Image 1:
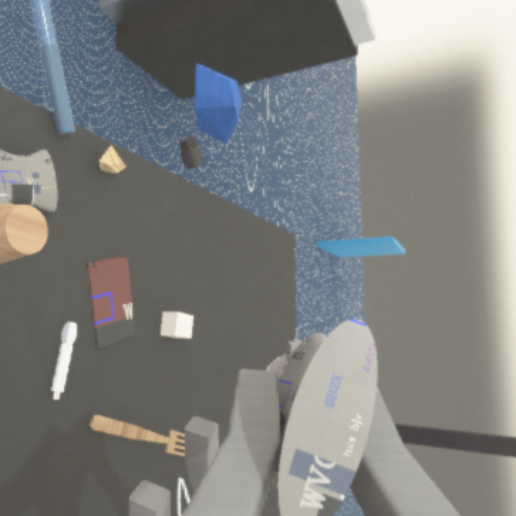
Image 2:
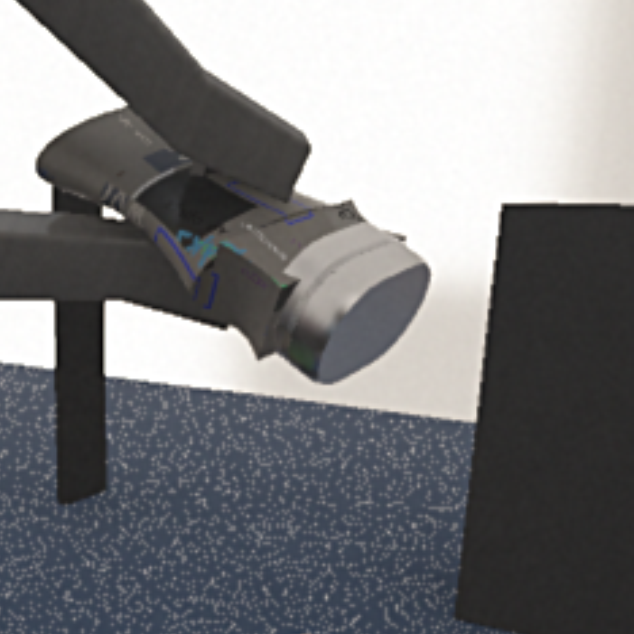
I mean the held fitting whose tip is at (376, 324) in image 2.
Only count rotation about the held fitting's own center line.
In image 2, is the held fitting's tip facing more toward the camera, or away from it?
toward

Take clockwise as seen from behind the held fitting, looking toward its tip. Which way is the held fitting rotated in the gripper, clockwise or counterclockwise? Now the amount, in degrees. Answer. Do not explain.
clockwise, 16°

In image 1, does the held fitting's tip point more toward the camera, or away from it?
away

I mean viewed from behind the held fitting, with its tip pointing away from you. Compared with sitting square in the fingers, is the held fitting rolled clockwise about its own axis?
yes
